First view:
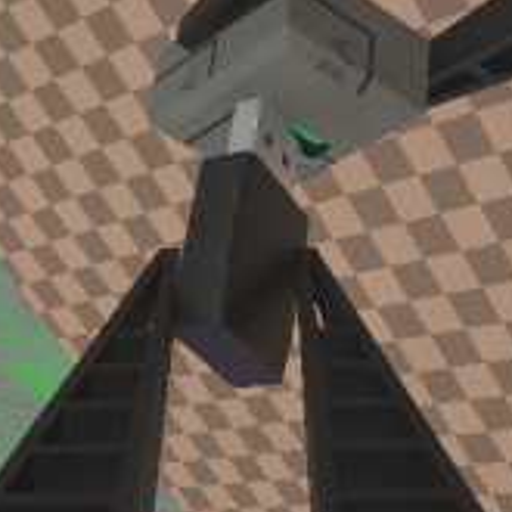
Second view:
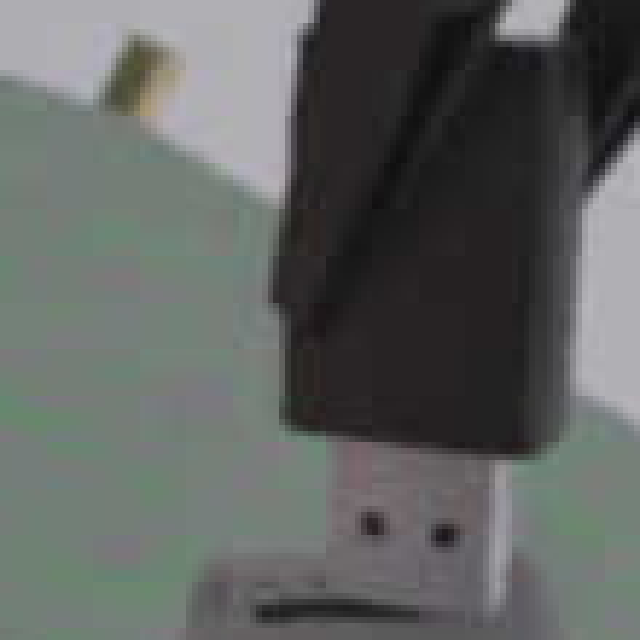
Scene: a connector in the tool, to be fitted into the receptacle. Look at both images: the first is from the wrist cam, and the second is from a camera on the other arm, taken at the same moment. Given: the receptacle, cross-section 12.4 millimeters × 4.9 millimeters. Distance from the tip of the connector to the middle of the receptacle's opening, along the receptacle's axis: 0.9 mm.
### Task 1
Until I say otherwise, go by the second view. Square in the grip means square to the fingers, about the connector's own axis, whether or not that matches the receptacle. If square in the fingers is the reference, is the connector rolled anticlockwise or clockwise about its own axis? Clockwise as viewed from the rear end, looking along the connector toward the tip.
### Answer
anticlockwise

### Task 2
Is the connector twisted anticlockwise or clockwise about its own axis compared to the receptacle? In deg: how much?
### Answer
21° clockwise

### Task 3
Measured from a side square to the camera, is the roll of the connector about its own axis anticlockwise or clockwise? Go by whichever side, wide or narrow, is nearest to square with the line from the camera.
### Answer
clockwise

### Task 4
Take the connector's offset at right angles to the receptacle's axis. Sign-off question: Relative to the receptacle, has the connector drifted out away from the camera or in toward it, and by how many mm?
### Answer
In toward the camera, 1.0 mm

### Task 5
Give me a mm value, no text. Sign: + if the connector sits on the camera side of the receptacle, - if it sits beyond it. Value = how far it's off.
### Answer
1.0

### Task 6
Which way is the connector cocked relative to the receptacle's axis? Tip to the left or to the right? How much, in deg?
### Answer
3° left

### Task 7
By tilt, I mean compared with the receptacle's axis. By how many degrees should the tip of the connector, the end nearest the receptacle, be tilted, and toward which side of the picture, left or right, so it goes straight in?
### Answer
3° to the right
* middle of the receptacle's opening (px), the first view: (292, 136)
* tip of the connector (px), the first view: (269, 122)
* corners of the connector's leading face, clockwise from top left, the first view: (236, 101), (263, 95), (301, 143), (274, 149)
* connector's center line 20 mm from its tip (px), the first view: (248, 235)
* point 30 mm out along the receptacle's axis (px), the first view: (271, 312)
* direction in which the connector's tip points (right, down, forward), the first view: [0.14, -0.84, 0.53]
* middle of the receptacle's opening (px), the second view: (339, 610)
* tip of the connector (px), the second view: (415, 601)
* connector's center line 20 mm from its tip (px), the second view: (429, 319)
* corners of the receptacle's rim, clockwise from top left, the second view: (253, 600), (425, 599), (427, 619), (251, 621)
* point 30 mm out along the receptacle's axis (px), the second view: (334, 183)
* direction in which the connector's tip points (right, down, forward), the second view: [-0.05, 0.95, 0.31]
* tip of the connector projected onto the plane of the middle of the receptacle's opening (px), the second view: (415, 613)
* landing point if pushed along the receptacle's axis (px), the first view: (269, 117)
